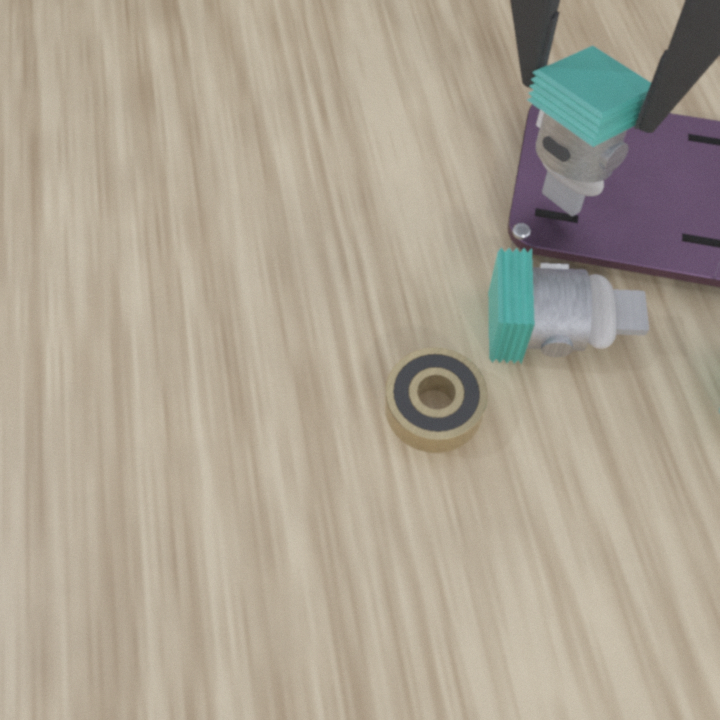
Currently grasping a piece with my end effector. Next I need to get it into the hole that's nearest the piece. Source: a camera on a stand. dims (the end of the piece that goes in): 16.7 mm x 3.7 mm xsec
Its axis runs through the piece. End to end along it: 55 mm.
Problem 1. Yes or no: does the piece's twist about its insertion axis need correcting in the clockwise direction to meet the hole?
No
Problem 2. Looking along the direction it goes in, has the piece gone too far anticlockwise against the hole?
No
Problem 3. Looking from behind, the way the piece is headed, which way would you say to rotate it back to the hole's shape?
Counterclockwise.
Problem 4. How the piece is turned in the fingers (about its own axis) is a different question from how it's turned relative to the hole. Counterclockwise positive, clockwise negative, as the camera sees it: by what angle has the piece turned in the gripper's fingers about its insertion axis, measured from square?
-23.1°
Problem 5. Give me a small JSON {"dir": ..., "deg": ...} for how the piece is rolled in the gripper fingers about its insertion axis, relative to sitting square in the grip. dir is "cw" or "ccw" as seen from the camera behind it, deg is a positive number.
{"dir": "cw", "deg": 23.1}
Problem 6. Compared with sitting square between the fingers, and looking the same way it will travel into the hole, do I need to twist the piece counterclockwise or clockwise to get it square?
counterclockwise
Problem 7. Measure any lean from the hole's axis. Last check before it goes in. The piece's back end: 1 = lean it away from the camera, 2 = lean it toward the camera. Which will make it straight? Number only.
2
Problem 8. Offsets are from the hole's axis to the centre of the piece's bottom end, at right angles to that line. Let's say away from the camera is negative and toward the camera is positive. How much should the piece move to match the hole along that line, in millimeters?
+1.7 mm
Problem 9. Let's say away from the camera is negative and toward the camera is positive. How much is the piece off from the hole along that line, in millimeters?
-1.7 mm
